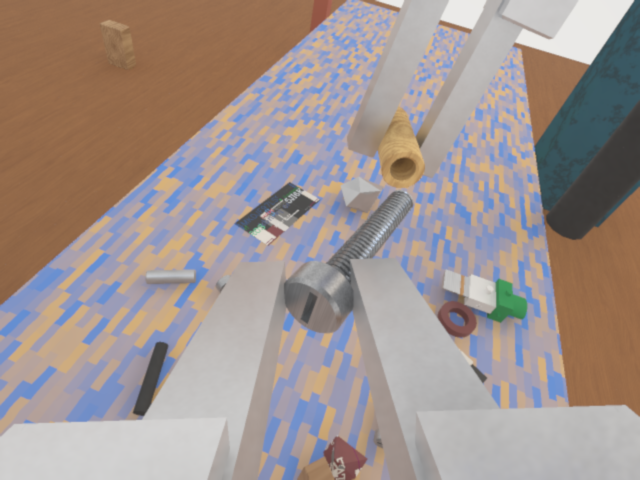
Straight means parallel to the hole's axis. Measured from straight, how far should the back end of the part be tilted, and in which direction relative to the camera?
14°, away from the camera
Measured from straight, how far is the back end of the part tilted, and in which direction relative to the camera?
14°, toward the camera
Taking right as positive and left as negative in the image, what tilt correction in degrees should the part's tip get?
-27°
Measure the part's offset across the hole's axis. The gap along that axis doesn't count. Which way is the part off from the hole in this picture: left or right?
left
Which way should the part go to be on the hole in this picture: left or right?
right
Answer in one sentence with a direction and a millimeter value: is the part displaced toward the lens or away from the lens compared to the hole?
It is displaced 2 mm toward the lens.
